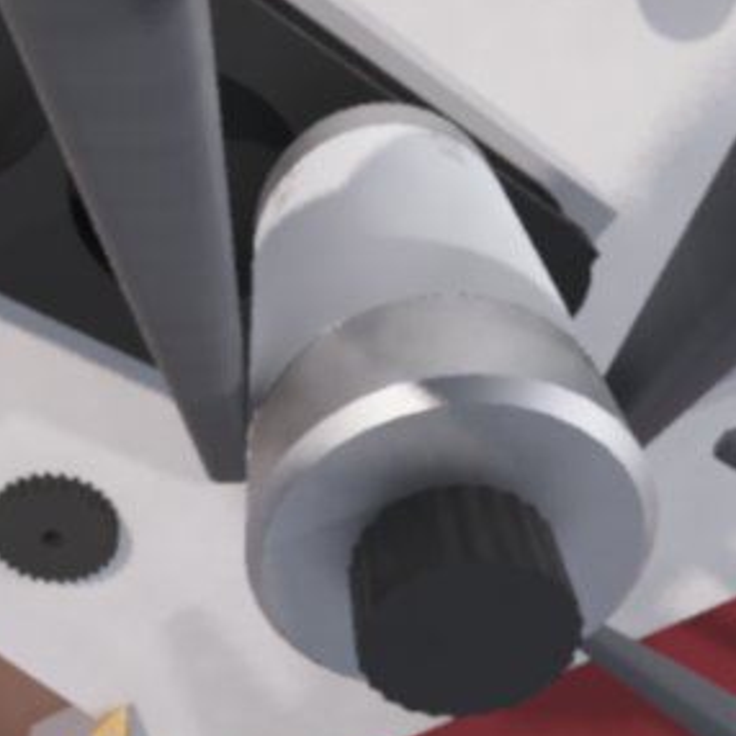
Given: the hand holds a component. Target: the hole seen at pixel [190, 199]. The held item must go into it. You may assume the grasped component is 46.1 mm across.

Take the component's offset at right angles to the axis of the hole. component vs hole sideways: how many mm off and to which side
35.0 mm, right

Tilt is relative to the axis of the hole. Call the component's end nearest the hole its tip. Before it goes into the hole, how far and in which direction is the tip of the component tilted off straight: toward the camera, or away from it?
3° away from the camera

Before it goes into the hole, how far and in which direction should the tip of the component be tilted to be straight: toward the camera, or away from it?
3° toward the camera

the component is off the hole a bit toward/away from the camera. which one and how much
away, 5.2 mm

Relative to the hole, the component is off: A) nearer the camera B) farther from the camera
B

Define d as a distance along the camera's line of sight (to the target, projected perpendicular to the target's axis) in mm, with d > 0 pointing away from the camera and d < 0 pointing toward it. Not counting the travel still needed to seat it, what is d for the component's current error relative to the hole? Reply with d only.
5.2

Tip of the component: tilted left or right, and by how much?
Right by 3°

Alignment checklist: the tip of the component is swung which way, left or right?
right
